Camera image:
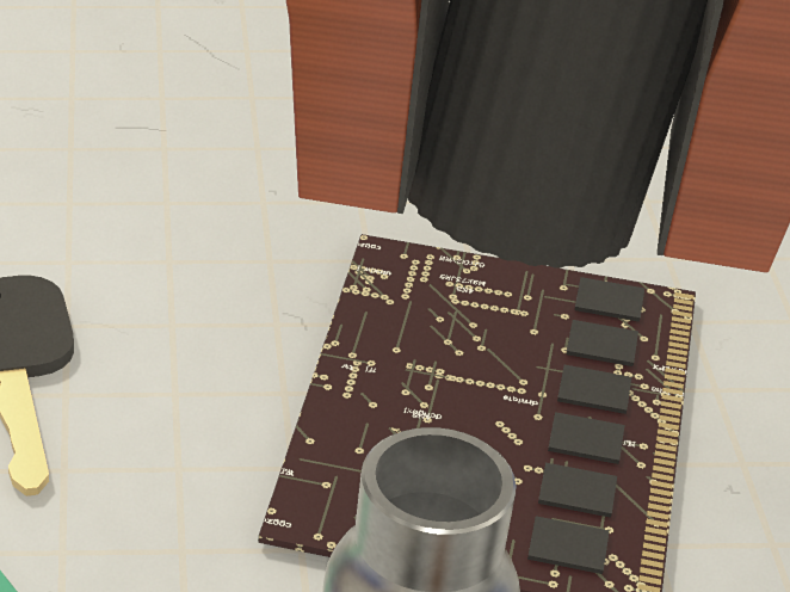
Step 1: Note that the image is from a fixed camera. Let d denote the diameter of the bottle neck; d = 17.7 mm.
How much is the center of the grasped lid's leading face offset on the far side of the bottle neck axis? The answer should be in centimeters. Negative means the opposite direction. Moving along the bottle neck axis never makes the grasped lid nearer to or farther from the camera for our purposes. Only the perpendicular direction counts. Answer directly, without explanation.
-0.19
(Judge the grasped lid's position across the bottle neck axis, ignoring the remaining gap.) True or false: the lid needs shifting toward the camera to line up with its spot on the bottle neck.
False
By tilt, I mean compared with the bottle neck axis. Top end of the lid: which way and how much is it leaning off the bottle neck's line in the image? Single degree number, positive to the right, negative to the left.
6.6°
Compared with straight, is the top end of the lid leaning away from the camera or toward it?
Away
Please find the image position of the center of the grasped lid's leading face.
(517, 204)
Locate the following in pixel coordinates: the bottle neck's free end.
(438, 477)
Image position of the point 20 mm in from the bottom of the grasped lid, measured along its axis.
(574, 18)
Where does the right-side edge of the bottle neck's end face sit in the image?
(516, 489)
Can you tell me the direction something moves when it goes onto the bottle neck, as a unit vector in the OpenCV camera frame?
[-0.02, 0.73, 0.68]
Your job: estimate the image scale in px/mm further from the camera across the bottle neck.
5.9
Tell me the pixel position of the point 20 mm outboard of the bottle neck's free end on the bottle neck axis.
(459, 342)
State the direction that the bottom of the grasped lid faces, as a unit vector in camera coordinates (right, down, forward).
[-0.16, 0.78, 0.60]
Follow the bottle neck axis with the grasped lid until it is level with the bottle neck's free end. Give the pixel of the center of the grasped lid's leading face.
(468, 493)
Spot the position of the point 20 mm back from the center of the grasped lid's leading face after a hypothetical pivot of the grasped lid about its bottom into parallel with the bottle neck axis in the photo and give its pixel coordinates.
(547, 26)
